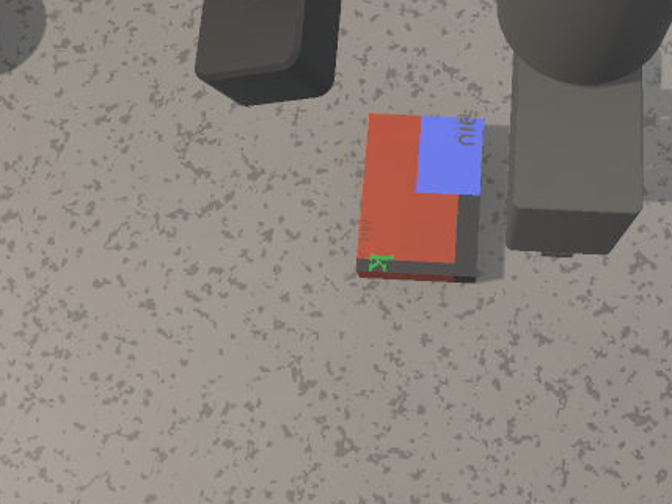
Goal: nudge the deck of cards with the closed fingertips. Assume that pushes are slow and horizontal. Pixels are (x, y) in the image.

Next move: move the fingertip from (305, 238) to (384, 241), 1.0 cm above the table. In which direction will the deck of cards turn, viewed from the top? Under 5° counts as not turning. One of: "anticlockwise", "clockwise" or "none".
anticlockwise
